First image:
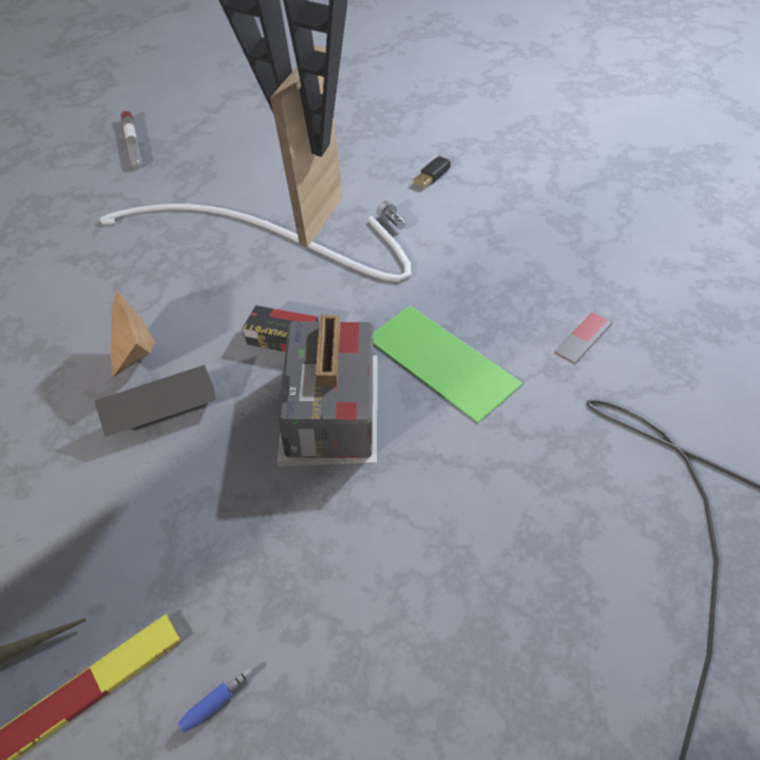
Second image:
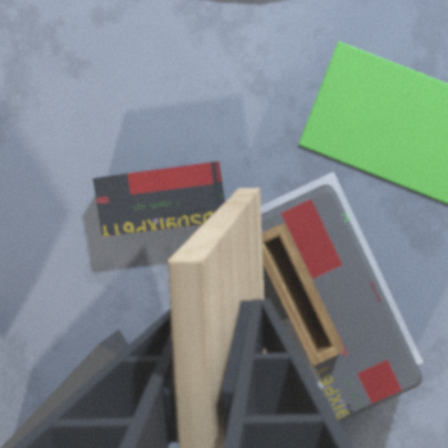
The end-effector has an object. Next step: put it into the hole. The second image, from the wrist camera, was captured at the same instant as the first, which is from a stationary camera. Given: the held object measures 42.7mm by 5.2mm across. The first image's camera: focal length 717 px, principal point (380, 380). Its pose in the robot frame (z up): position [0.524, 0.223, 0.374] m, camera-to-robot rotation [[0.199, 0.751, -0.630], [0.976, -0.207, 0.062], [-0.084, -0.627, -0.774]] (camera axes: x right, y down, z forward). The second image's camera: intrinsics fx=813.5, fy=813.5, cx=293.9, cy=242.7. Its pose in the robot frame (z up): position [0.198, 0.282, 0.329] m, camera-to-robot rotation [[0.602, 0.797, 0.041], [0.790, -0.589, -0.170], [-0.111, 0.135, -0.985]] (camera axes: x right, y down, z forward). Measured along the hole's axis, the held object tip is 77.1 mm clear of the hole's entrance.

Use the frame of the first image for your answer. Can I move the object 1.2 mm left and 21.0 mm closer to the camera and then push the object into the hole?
Not yet. Swing the object's back end 3.8° right and 3.7° farther from the camera, pivoting on its tip. Twist it 24.0° counterclockwise, as seen from its back end. Then make that move, and slide it straight in.
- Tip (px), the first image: (321, 220)
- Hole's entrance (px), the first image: (327, 343)
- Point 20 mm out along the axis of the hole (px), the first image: (326, 320)
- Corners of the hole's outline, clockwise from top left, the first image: (324, 317), (334, 317), (331, 371), (321, 371)
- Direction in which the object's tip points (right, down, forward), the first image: [0.05, 0.57, 0.82]
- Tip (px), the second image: (252, 271)
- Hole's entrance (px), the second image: (298, 295)
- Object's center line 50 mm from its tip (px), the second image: (226, 328)
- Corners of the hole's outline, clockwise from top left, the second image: (263, 243), (279, 236), (332, 347), (317, 354)
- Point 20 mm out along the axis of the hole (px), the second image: (296, 305)
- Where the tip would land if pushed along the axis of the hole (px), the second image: (270, 242)
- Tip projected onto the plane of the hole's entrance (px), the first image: (328, 318)
